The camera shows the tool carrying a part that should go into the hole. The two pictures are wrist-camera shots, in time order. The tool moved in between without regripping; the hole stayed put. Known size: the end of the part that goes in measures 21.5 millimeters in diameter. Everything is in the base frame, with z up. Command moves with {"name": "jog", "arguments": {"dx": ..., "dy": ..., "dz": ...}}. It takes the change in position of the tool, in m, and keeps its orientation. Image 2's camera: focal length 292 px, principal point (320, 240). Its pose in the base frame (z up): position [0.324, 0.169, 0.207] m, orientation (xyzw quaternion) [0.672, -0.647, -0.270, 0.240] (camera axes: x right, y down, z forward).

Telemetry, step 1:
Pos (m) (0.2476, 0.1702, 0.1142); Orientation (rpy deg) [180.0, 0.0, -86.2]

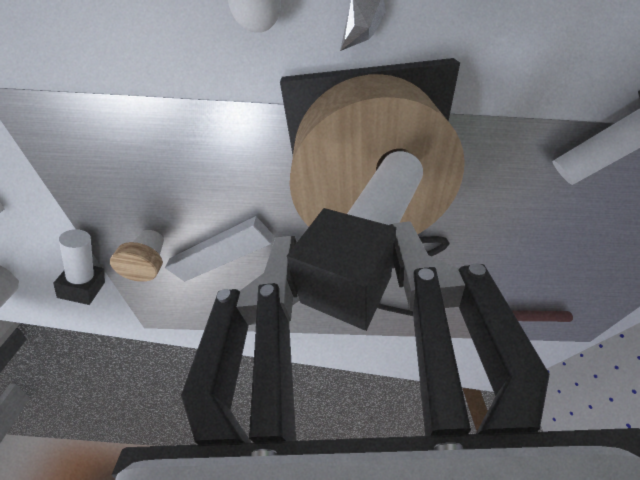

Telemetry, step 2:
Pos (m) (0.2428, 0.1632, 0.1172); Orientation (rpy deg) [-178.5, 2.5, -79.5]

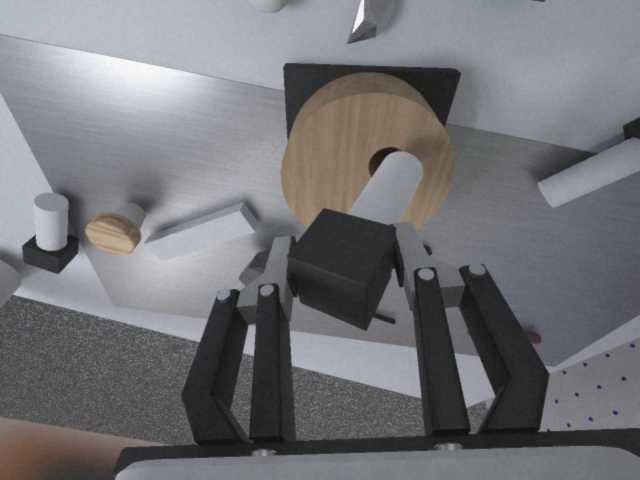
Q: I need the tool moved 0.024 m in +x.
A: {"name": "jog", "arguments": {"dx": 0.0240, "dy": 0.0000, "dz": 0.0000}}
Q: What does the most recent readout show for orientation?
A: [-178.5, 2.5, -79.5]
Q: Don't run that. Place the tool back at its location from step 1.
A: {"name": "jog", "arguments": {"dx": 0.0048, "dy": 0.0070, "dz": -0.0030}}
